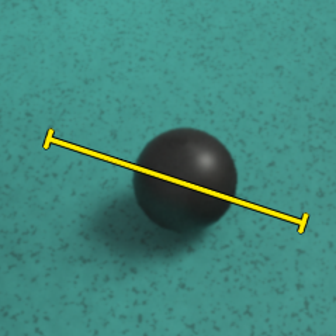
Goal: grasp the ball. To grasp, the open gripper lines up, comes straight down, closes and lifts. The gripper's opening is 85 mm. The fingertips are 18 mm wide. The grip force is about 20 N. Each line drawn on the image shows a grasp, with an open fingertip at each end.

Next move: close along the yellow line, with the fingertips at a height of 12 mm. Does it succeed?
Yes.
